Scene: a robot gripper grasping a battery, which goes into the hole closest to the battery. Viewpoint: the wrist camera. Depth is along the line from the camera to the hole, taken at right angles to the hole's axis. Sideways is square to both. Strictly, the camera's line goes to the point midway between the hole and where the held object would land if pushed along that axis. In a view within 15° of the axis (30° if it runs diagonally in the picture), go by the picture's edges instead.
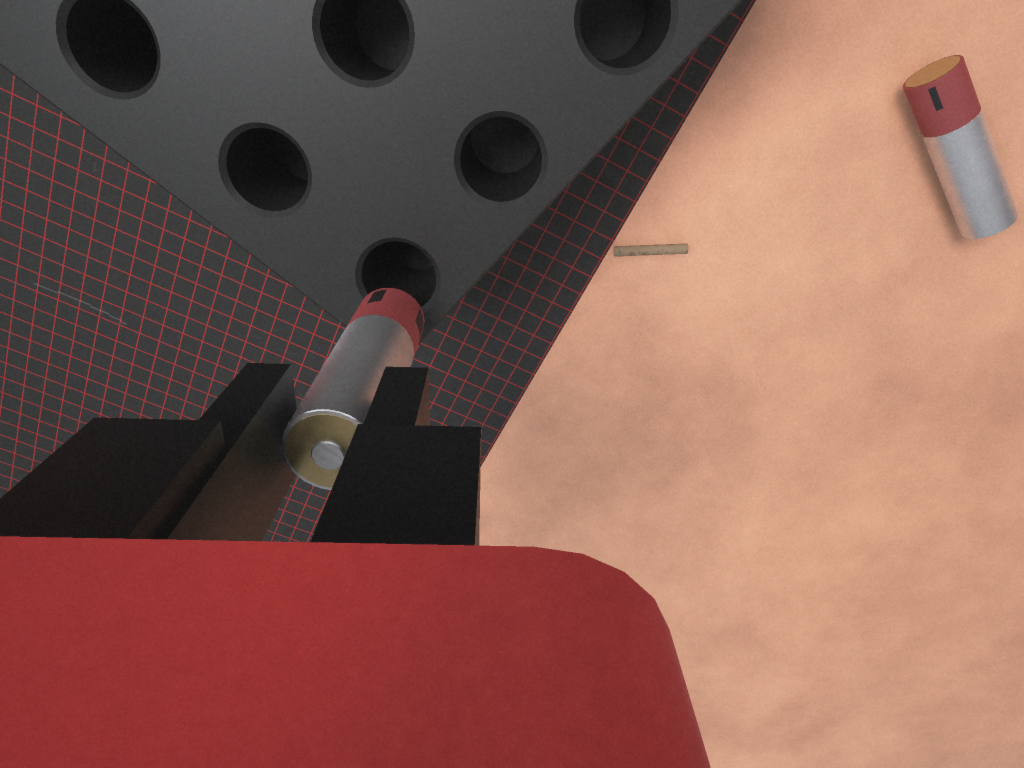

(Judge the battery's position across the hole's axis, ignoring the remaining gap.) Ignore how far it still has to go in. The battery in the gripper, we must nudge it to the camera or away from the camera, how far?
To the camera, 7.7 mm.

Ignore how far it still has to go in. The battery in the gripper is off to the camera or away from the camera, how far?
Away from the camera, 7.7 mm.

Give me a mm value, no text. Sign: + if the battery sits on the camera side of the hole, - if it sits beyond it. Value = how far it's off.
-7.7
